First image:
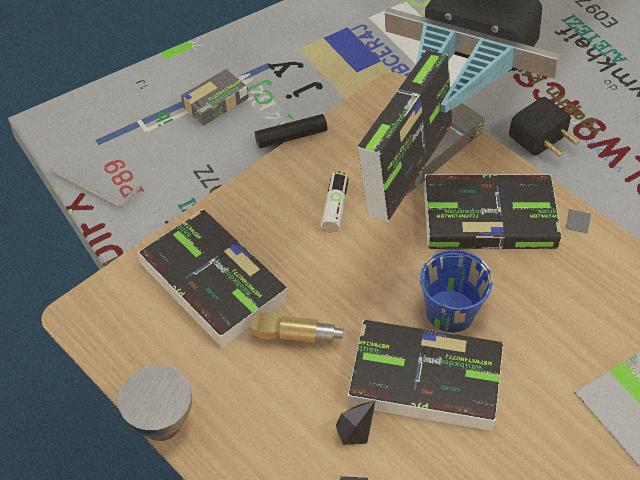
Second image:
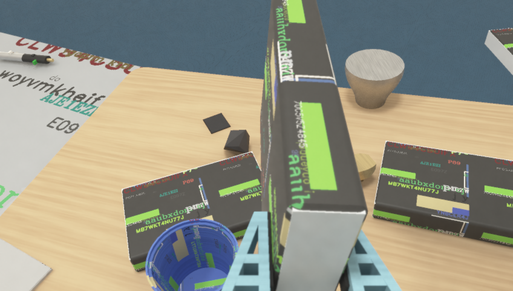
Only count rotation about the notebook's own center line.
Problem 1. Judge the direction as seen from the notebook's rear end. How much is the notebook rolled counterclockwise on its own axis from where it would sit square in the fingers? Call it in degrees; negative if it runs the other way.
-4
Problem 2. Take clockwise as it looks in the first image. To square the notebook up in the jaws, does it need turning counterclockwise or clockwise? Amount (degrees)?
clockwise, 4°
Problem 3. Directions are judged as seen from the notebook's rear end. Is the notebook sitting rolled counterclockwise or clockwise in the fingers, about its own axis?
clockwise
